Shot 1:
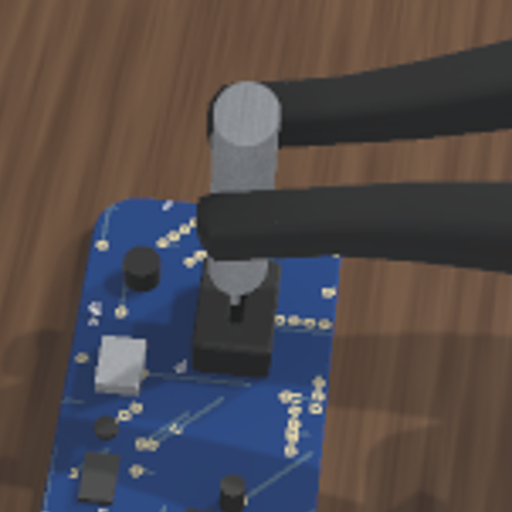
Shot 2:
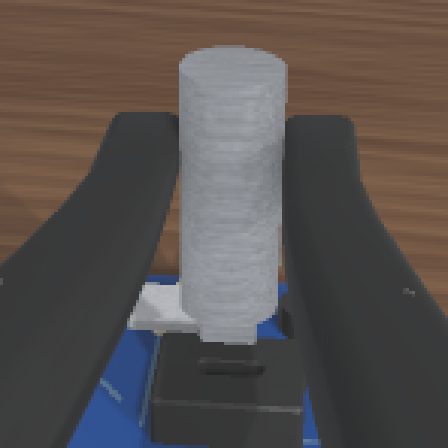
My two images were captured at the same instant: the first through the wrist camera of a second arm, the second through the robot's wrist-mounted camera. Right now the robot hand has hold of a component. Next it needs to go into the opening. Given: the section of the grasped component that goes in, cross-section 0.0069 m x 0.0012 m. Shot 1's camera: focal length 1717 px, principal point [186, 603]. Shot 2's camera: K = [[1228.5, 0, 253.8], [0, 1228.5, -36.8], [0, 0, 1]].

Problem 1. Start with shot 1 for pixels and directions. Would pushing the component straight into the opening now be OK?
Yes. It's lined up and straight, so guide it straight in.
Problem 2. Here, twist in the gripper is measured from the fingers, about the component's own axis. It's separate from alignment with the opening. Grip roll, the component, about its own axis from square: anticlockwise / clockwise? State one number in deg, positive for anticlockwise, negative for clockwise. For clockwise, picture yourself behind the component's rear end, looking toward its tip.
-2
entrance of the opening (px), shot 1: [237, 302]
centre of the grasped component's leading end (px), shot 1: [236, 287]
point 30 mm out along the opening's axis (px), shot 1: [244, 166]
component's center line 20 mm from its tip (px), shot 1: [241, 197]
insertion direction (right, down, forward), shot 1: [-0.01, 0.47, 0.88]
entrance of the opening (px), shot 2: [230, 368]
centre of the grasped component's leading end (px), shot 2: [228, 339]
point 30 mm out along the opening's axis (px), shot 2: [234, 151]
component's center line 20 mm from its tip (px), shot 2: [230, 196]
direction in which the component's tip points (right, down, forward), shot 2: [-0.02, 0.91, 0.40]
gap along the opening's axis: 4.1 mm
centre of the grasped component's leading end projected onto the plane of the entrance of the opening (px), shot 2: [227, 366]
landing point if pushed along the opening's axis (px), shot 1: [235, 304]
